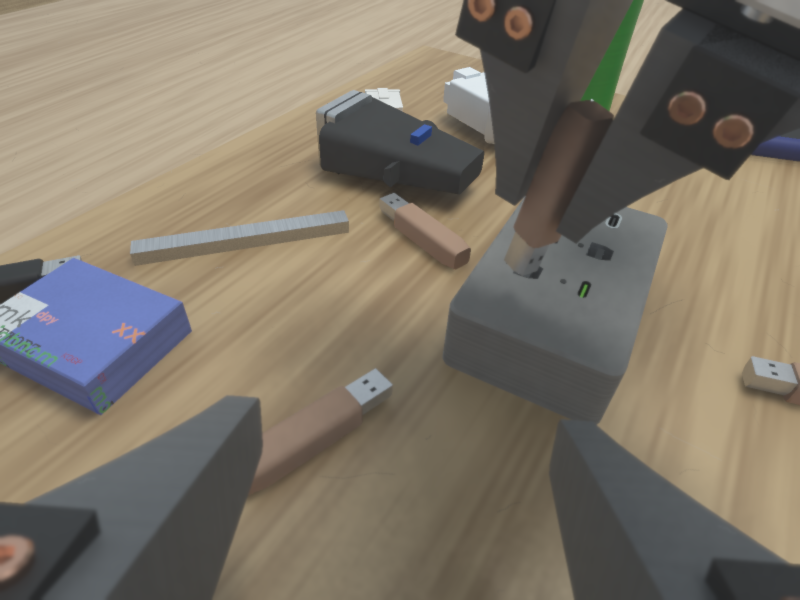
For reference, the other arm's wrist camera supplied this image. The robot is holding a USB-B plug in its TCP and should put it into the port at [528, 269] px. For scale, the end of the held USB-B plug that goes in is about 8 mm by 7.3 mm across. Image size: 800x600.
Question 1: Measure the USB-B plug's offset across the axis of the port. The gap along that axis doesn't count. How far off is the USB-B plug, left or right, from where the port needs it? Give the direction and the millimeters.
2.4 mm left

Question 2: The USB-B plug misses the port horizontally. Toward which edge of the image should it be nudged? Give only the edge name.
right

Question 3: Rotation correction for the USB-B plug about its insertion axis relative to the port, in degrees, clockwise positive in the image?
-31

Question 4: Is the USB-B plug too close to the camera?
Yes.

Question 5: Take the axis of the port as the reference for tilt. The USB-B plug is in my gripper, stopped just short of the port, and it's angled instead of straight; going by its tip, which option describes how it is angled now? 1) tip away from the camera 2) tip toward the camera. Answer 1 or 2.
1

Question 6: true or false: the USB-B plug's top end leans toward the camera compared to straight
true

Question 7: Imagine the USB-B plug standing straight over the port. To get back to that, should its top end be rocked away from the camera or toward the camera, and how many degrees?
Away from the camera, 2 degrees.

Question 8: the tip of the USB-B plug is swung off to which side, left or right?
left
